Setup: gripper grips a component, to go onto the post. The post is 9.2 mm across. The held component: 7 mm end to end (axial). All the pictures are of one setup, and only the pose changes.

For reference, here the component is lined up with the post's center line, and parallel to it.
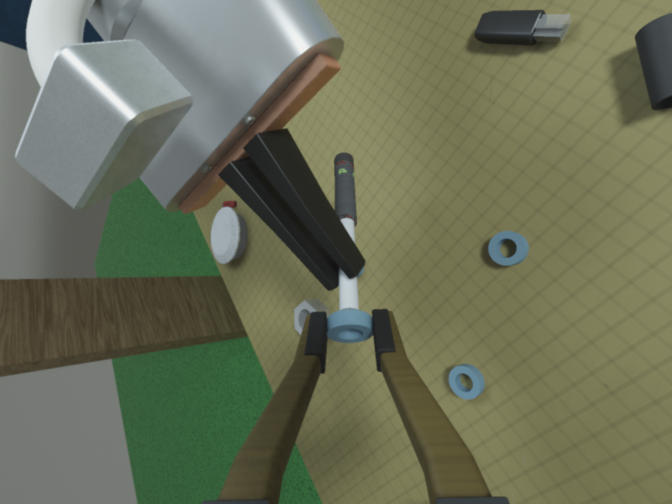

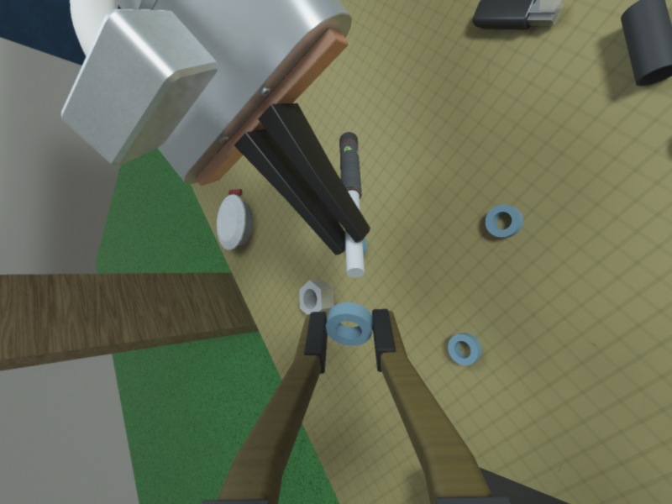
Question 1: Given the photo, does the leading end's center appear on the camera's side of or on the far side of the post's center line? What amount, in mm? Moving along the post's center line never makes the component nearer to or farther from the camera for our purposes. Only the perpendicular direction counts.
far side, 0.2 mm
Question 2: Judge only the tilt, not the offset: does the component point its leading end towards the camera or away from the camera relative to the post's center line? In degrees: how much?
away, 18 degrees
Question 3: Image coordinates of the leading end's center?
[350, 318]
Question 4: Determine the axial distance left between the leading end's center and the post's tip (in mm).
25.1 mm

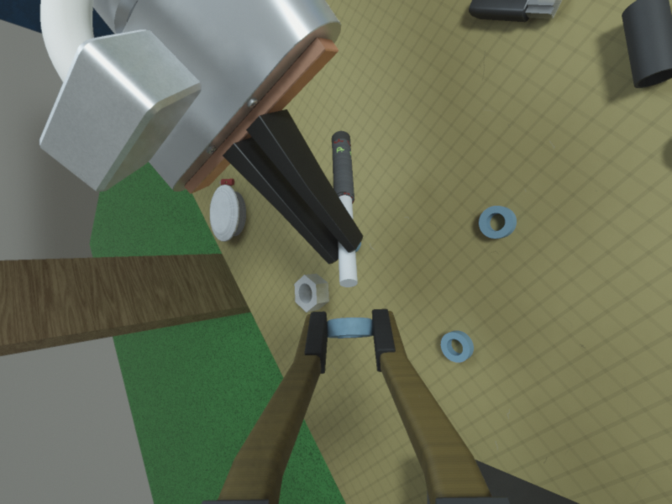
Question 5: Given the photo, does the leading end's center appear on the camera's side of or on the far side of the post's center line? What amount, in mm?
camera's side, 4.7 mm
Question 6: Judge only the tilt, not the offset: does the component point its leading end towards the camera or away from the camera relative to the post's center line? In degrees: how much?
towards, 14 degrees
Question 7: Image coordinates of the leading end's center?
[349, 320]
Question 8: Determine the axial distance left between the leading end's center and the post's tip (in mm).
21.9 mm

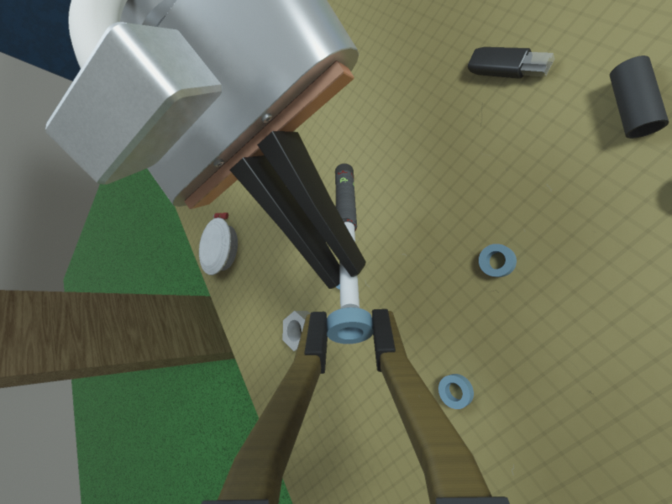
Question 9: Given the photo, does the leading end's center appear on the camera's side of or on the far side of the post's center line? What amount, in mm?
camera's side, 2.0 mm
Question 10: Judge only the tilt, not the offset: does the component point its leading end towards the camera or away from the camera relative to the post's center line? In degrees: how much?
0 degrees
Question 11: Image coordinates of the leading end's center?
[349, 319]
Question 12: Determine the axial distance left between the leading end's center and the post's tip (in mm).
6.7 mm

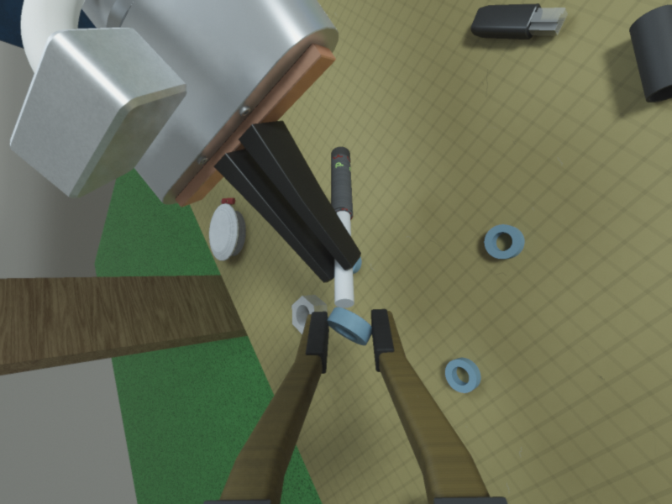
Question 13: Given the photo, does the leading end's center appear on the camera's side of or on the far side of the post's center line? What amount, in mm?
far side, 2.0 mm
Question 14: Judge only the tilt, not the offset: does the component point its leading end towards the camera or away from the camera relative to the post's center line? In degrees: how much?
towards, 9 degrees
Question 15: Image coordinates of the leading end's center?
[353, 319]
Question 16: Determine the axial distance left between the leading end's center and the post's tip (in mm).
7.5 mm

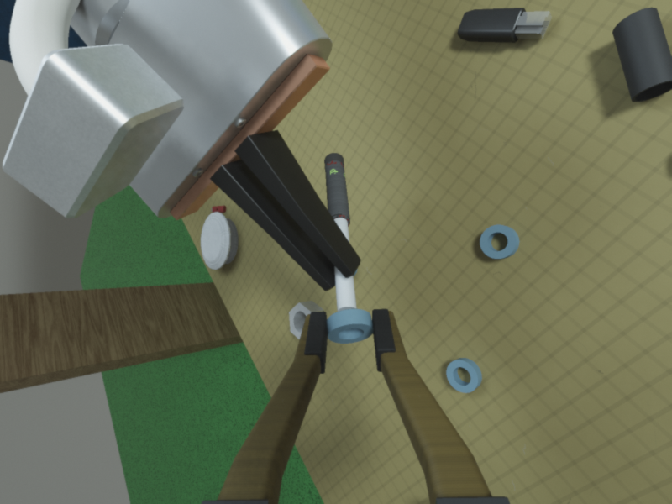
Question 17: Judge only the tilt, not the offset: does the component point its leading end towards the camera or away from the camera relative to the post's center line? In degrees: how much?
0 degrees
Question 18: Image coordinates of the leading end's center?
[348, 319]
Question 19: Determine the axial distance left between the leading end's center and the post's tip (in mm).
4.3 mm

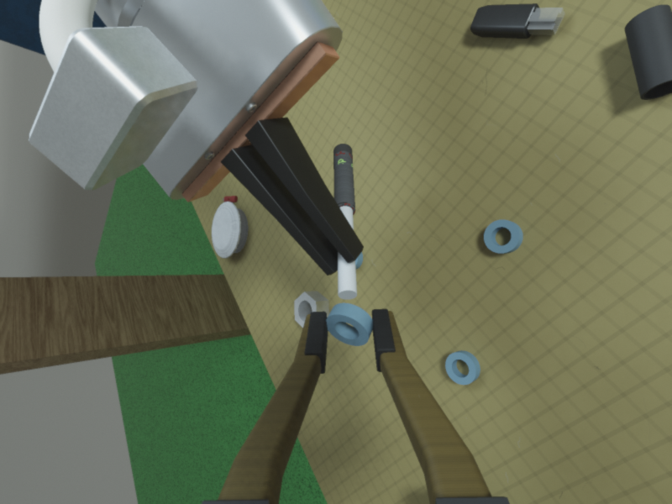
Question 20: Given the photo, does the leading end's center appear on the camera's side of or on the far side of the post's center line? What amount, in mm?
far side, 0.2 mm
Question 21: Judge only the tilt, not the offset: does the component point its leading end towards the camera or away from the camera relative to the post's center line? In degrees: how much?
away, 13 degrees
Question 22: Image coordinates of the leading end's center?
[352, 318]
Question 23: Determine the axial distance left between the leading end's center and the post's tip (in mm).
12.5 mm

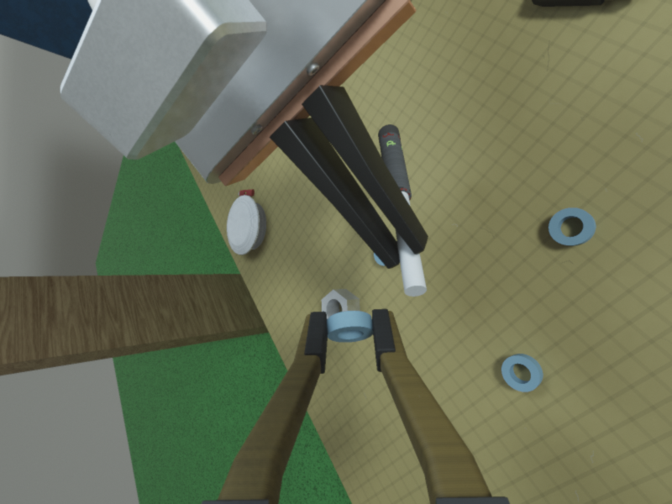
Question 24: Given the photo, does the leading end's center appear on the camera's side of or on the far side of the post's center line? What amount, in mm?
far side, 16.4 mm
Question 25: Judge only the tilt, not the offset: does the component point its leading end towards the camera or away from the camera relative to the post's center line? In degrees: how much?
towards, 4 degrees
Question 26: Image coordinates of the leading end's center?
[349, 319]
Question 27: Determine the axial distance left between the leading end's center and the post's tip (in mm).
3.1 mm
